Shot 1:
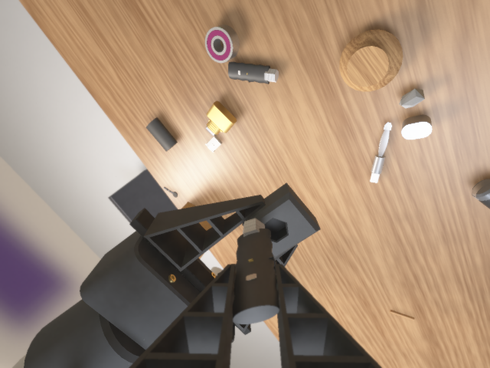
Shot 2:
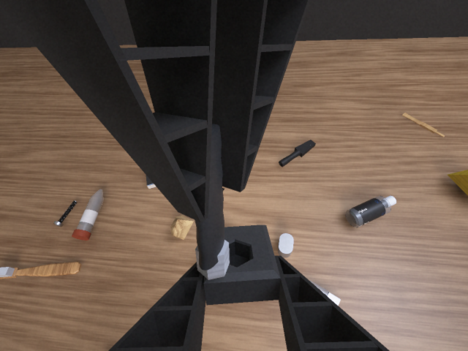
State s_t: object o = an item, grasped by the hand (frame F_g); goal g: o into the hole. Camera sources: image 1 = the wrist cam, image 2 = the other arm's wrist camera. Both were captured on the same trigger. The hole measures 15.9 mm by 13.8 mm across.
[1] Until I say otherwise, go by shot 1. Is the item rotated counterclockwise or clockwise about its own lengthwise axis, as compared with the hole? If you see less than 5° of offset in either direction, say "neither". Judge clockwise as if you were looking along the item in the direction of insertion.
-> Clockwise
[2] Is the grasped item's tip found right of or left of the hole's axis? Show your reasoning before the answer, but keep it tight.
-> Tip at [253, 227], hole at [274, 230]
Gap along the axis ≈ 0.3 mm
Pushed straight in, it lands at [253, 227]
Its miss has a component of 21.2 px left
Scale that way ≈ 1.7 px/mm
Offset = 21.2 / 1.7 = 12.5 mm
Answer: Left
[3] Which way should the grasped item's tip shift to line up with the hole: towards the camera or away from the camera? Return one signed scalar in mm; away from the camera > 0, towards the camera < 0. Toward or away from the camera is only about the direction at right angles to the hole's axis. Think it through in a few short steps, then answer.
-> Shot 1: tip at [253, 227], hole at [274, 230]
Shot 2: tip at [213, 267], hole at [235, 252]
Let g be the gap along the axis, d the offset away from shot 1's camera, and s the offset to the right in shot 1
s ≈ -12.5 mm
In shot 1 it looks -3.3 mm out along the axis: 0.55 g + 0.83 d + 0.06 s = -3.3
In shot 2 it looks -5.8 mm out along the axis: 0.72 g - 0.38 d + 0.58 s = -5.8
Solving: g = 0.3 mm, d = -3.3 mm
Answer: 3.3
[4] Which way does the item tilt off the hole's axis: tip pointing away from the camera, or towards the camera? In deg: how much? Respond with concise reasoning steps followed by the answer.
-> If it were straight, the item would be seen about 33° from end-on
It's seen about 34° from end-on
Its rear end leans 34 - 33 = 1° away from the camera, so its tip points towards the camera
Answer: 1° towards
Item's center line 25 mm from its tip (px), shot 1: [254, 255]
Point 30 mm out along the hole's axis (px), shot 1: [279, 265]
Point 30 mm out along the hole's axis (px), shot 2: [233, 196]
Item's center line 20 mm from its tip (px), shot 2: [211, 230]
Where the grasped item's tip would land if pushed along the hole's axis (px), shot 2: [213, 268]
